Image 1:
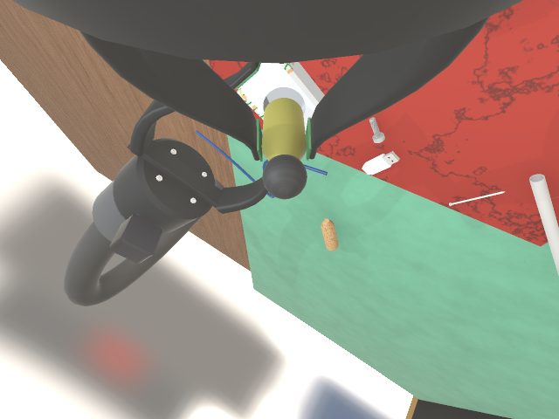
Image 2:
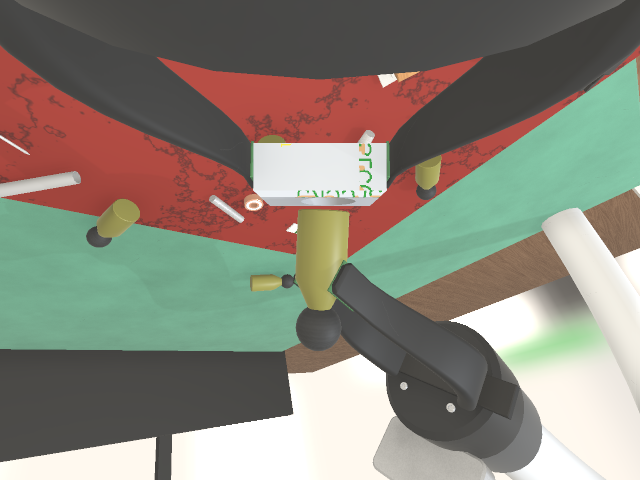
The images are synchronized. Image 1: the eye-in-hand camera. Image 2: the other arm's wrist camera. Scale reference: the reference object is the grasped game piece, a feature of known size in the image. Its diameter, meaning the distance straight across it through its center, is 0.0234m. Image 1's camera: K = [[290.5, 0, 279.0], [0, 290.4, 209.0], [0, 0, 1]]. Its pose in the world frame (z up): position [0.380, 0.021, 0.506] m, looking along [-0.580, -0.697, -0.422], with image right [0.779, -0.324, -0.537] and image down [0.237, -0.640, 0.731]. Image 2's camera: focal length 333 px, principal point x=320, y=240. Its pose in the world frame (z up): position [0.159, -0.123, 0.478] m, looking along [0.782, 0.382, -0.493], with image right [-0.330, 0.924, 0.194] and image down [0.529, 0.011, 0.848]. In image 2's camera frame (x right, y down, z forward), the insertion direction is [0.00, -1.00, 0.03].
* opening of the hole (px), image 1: x=284, y=107
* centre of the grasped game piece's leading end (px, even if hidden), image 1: x=283, y=116
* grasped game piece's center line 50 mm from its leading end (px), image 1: x=284, y=172
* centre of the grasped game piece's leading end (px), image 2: x=323, y=211
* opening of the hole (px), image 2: x=328, y=201
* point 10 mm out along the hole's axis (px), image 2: x=328, y=223
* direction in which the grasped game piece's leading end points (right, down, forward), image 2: [0.04, -1.00, -0.03]
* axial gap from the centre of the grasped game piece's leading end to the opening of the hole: 4.5 mm
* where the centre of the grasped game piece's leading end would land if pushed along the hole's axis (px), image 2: x=323, y=201
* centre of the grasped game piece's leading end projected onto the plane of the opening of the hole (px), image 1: x=283, y=112
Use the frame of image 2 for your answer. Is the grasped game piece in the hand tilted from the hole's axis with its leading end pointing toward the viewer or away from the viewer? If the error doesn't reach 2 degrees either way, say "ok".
toward
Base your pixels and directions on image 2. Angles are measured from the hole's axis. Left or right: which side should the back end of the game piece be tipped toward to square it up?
Right
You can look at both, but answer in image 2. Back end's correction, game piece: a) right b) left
a
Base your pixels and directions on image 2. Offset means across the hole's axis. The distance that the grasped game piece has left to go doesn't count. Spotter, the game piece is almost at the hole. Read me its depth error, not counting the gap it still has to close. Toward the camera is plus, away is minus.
+1.9 mm
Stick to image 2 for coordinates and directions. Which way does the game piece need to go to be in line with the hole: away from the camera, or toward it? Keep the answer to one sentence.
It needs to go away from the camera.
